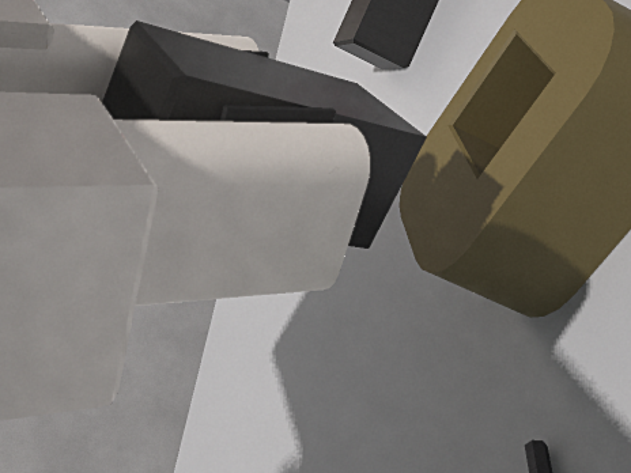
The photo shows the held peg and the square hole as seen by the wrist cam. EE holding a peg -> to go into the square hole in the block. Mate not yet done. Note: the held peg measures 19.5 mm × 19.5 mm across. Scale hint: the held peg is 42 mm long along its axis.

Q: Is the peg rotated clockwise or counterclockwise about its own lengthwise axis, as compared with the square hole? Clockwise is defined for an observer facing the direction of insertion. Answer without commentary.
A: Counterclockwise

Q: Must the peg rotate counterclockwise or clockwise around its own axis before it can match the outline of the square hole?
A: Clockwise

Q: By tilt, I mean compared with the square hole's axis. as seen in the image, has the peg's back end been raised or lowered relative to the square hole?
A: it's been lowered.

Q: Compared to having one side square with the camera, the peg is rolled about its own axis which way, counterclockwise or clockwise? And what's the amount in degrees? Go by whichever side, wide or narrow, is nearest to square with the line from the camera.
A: 20° clockwise

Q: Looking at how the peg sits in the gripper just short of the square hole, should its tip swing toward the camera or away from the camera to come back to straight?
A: Its tip should swing 21° toward the camera.

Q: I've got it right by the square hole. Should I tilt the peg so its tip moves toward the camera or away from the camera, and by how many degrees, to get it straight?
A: Tip toward the camera, 21°

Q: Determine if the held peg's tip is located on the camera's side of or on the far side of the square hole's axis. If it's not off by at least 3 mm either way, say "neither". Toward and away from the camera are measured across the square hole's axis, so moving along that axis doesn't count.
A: Camera's side

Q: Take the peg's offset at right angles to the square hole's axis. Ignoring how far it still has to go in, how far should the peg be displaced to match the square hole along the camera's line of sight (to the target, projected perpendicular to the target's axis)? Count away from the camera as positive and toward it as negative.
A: +13.3 mm
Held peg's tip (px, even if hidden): (367, 164)
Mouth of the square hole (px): (496, 101)
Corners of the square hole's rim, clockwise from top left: (513, 32), (552, 74), (478, 175), (450, 124)
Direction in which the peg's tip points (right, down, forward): [0.84, 0.17, 0.51]

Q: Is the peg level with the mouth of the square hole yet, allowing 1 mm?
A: No
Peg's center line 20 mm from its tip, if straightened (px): (255, 111)
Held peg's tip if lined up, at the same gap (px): (394, 50)
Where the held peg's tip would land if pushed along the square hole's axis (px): (477, 216)
